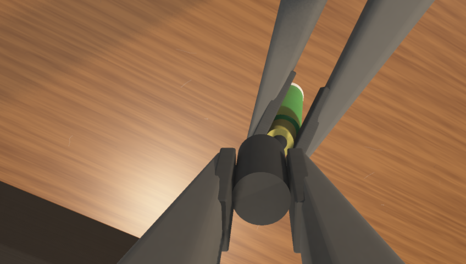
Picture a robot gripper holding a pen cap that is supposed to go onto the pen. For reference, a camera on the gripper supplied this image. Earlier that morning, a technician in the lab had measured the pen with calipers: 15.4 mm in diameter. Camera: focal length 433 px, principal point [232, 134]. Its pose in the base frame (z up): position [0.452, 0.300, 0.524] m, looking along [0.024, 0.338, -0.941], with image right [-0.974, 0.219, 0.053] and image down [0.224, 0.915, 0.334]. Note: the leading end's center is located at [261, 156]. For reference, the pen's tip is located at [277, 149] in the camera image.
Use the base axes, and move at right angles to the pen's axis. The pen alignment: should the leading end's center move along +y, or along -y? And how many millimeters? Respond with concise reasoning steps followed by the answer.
Move right ≈ 5.9 mm, along [-0.88, 0.42, 0.23]
Move to the far side ≈ 3.7 mm, along [0.43, 0.90, 0.00]
y: 5.9 × 0.42 + 3.7 × 0.9 = 5.8 mm
Final answer: 5.8 mm +y
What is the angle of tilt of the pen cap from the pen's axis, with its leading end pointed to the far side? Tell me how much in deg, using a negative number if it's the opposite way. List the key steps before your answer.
If it were straight, the pen cap would be seen about 20° from end-on
It's seen about 22° from end-on
Its rear end leans 22 - 20 = 2° to the far side, so its leading end points to the near side
Final answer: -2
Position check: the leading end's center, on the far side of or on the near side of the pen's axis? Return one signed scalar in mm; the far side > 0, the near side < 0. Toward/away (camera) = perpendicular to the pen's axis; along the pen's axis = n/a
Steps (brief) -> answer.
Leading end at [261, 156], pen at [277, 149]
Gap along the axis ≈ 24.5 mm
Pushed straight on, it lands at [267, 138]
Its miss has a component of 7.8 px to the near side
Scale that way ≈ 2.1 px/mm
Offset = 7.8 / 2.1 = 3.7 mm
Final answer: -3.7
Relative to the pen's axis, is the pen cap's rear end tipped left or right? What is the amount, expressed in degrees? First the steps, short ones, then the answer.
Leading end at [261, 156]
30 mm back along its center line: [261, 189]
If it were straight, that would be at [251, 185]
The difference has a component of 10.0 px right
At about 3.01 px/mm, that's 10.0 / 3.01 = 3.3 mm
Its rear end leans asin(3.3 / 30) = 6° that way, so its leading end points left
Final answer: 6 degrees right
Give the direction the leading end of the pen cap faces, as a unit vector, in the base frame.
[-0.11, 0.04, -0.99]
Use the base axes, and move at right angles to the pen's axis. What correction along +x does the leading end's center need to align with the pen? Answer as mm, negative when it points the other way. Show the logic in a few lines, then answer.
Move right ≈ 5.9 mm, along [-0.88, 0.42, 0.23]
Move to the far side ≈ 3.7 mm, along [0.43, 0.90, 0.00]
x: 5.9 × -0.88 + 3.7 × 0.43 = -3.6 mm
Final answer: -3.6
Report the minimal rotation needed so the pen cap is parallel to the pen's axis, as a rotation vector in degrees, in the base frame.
[4, 5, 0]
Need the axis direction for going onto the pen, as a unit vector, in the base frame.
[-0.20, 0.10, -0.97]
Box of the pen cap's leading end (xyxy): [237, 133, 285, 177]
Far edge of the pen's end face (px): [276, 153]
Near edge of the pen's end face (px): [278, 144]
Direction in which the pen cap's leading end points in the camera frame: [0.06, -0.32, 0.94]
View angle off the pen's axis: 19 degrees
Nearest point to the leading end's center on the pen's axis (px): [273, 168]
